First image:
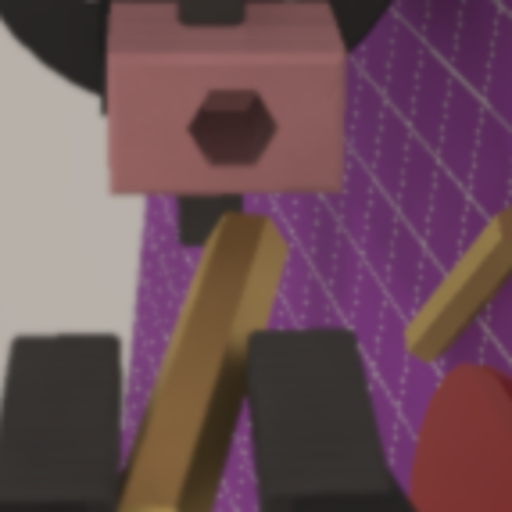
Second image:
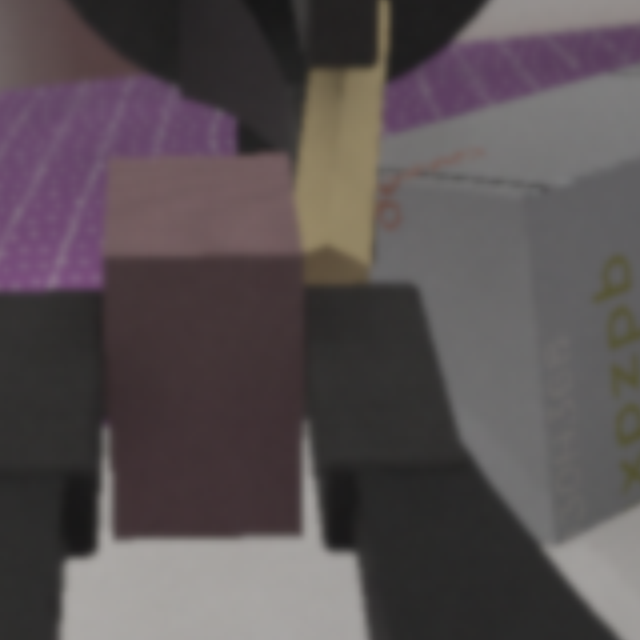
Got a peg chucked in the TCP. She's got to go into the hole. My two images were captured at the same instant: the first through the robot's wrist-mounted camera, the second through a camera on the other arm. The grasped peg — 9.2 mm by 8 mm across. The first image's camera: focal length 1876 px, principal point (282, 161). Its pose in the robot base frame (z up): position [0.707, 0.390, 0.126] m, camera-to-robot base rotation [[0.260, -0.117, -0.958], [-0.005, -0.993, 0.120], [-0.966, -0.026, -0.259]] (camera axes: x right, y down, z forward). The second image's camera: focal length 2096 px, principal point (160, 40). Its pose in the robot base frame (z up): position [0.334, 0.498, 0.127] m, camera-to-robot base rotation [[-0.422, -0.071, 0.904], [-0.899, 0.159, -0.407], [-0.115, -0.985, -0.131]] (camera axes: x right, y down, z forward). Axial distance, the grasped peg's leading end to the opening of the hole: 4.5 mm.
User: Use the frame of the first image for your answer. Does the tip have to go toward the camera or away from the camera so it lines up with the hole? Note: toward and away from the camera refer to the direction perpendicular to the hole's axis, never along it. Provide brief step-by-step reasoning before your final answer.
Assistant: The first image: tip at (247, 245), hole at (232, 128)
The second image: tip at (327, 282), hole at (202, 290)
Let g be the gap along the axis, d the offset away from the first image's camera, and s the offset to the right in the first image
s ≈ 0.0 mm
In the first image it looks 12.9 mm out along the axis: 0.31 g + 0.95 d = 12.9
In the second image it looks 0.2 mm out along the axis: 0.41 g - 0.13 d - 0.9 s = 0.2
Solving: g = 4.3 mm, d = 12.2 mm
Final answer: toward
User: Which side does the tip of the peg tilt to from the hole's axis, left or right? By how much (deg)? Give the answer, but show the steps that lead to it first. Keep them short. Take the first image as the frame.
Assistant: Tip at (247, 245)
30 mm back along its center line: (197, 395)
If it were straight, that would be at (262, 361)
The difference has a component of 68.6 px left
At about 10.47 px/mm, that's 68.6 / 10.47 = 6.6 mm
Its rear end leans asin(6.6 / 30) = 13° that way, so its tip points right
Final answer: 13 degrees right
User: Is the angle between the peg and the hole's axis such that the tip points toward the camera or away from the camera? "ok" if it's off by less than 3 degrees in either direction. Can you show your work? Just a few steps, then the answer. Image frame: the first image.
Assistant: Tip at (247, 245)
30 mm back along its center line: (197, 395)
If it were straight, that would be at (262, 361)
The difference has a component of 29.7 px away from the camera
At about 9.48 px/mm, that's 29.7 / 9.48 = 3.1 mm
Its rear end leans asin(3.1 / 30) = 6° that way, so its tip points toward the camera
Final answer: toward
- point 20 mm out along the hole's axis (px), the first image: (240, 190)
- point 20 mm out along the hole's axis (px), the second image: (198, 209)
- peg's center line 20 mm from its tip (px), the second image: (338, 169)
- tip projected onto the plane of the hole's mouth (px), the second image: (330, 302)
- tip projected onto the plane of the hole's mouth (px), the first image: (245, 230)
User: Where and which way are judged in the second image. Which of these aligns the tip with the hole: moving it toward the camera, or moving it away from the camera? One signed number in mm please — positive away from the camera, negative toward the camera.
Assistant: -2.7
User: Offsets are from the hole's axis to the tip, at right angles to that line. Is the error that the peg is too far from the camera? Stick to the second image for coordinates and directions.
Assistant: Yes
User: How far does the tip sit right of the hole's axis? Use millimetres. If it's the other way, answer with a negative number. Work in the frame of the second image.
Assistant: 11.8
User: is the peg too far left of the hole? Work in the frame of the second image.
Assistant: no
